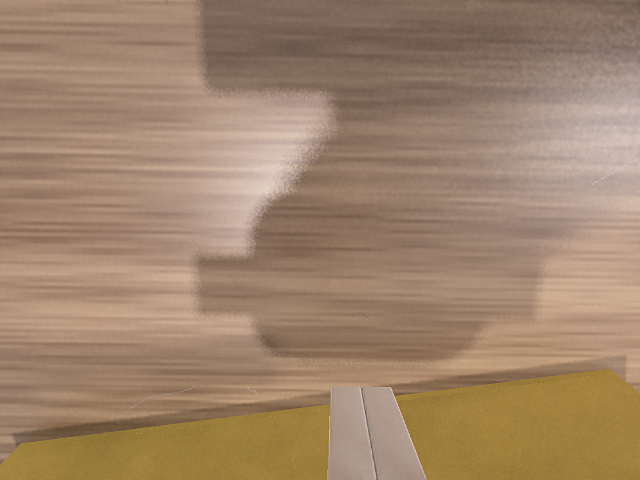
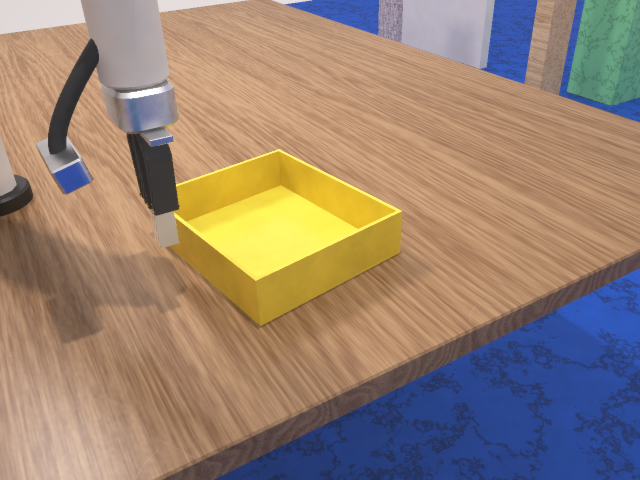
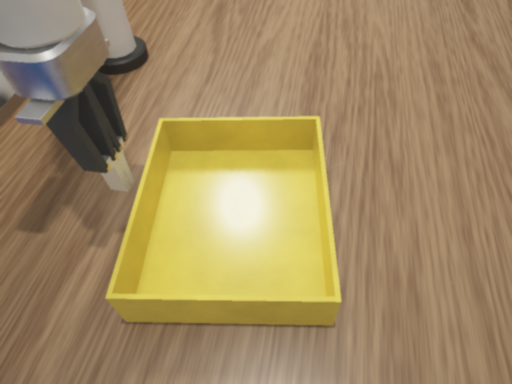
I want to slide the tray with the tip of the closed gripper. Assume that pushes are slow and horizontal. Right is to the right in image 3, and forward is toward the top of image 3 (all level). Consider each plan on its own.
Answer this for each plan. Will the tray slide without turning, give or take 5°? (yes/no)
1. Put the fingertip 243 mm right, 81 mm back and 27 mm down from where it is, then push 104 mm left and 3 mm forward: no
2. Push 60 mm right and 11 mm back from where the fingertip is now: yes
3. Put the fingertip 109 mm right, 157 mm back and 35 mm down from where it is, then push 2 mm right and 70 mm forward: yes
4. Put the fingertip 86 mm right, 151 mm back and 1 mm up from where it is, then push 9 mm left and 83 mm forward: no
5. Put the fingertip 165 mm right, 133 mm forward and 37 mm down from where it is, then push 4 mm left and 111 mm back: no
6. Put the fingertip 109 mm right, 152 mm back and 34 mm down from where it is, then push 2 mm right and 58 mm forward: yes
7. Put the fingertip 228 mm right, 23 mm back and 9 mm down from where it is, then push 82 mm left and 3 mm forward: yes
